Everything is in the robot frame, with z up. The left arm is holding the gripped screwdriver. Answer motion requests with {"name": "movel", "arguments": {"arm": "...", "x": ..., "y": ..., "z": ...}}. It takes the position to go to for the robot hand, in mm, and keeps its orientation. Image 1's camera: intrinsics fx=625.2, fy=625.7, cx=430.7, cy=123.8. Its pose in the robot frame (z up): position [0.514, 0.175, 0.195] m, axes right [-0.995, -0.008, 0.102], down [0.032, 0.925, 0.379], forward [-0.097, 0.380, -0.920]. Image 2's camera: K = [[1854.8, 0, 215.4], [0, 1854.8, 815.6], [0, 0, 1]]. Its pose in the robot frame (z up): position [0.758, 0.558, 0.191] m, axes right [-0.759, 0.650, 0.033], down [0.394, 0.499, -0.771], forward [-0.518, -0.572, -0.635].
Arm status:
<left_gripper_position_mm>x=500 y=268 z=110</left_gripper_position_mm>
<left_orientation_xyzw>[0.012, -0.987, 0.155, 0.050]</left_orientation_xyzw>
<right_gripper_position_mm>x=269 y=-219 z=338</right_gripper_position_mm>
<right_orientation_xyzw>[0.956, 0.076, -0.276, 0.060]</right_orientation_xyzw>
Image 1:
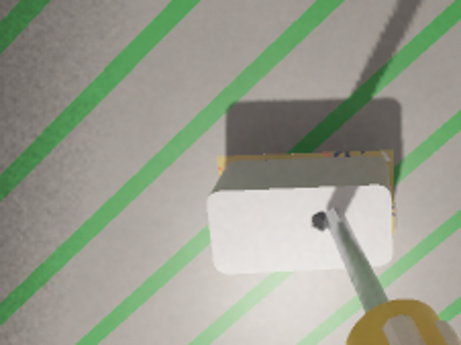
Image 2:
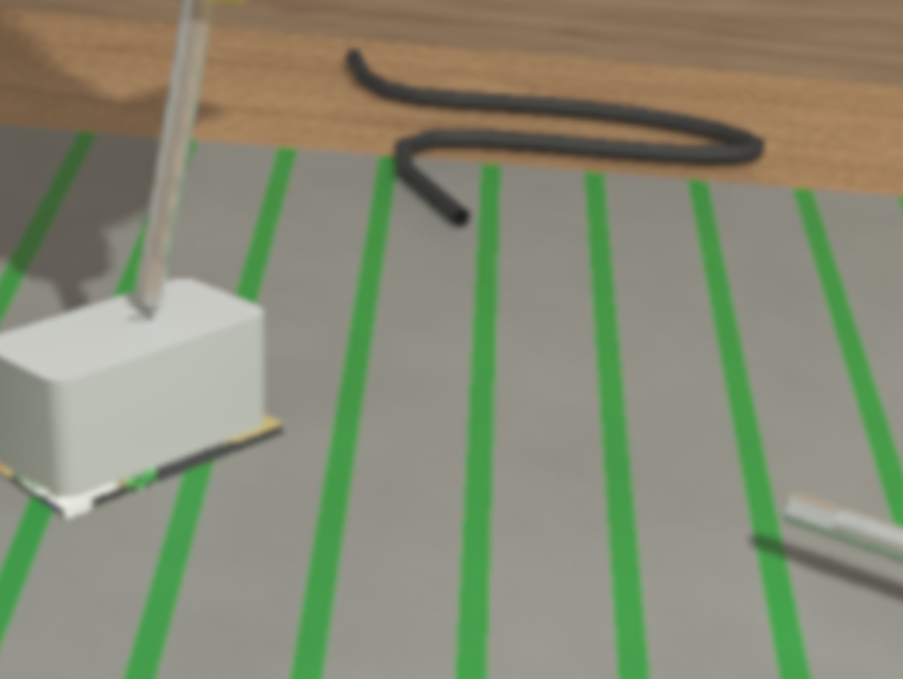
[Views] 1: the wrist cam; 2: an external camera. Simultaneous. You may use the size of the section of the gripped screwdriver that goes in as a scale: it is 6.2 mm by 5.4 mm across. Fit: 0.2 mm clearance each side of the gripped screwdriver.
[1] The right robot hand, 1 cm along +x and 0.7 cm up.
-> {"name": "movel", "arguments": {"arm": "right", "x": 279, "y": -219, "z": 345}}

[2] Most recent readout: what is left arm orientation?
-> [0.012, -0.987, 0.155, 0.050]
